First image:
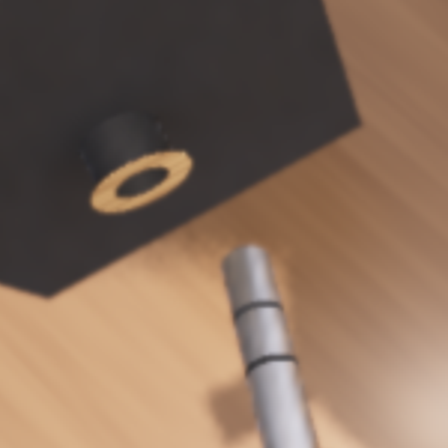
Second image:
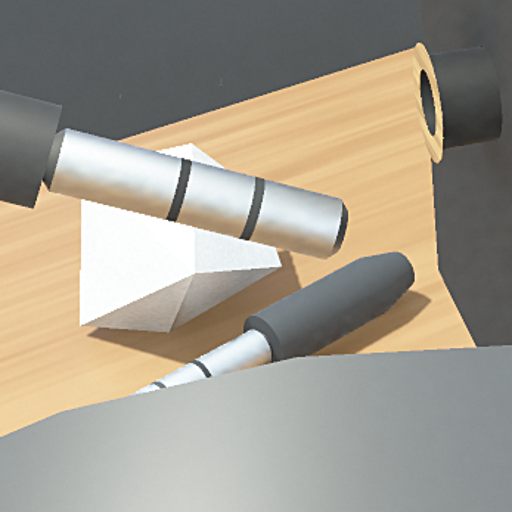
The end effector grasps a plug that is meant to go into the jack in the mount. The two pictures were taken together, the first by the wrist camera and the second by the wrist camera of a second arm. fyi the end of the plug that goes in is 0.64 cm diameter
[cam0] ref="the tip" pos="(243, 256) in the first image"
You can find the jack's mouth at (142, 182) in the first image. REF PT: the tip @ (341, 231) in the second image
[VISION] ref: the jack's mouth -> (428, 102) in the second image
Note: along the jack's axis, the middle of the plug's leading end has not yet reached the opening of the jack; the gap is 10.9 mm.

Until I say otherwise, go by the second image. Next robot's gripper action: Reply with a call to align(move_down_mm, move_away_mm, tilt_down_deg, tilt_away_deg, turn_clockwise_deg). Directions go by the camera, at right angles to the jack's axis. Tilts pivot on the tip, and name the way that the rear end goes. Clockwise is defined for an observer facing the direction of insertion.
align(-11.4, 0.1, 24, 3, 0)
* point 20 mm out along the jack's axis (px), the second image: (234, 133)
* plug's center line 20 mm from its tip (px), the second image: (148, 182)
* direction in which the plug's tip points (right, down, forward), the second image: [0.94, 0.26, 0.22]
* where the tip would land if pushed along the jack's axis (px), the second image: (446, 213)
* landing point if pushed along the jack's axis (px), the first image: (205, 183)
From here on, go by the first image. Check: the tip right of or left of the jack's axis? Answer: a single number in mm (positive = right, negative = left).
7
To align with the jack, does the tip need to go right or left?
left
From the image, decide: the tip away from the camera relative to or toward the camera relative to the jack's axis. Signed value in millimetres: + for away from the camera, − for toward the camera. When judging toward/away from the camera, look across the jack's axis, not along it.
9
